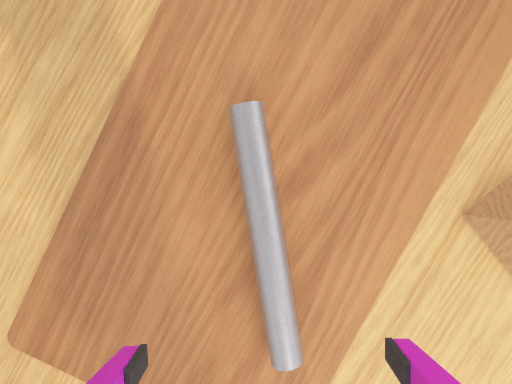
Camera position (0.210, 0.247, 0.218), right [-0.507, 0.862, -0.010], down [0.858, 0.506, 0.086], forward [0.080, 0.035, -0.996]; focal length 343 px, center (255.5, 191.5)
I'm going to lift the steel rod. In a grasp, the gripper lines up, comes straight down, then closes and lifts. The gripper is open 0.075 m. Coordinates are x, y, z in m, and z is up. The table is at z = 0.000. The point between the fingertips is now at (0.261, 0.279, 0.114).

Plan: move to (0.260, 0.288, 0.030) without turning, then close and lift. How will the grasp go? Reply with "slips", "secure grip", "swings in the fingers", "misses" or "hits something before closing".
misses

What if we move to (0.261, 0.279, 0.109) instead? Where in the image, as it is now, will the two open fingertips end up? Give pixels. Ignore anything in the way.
(152, 346) and (377, 340)
